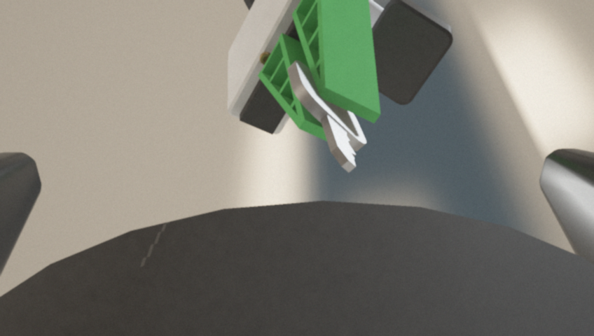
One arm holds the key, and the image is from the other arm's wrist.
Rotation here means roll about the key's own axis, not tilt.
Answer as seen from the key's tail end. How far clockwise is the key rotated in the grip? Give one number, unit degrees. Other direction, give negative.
-16

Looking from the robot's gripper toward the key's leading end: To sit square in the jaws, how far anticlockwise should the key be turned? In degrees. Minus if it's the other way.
-16
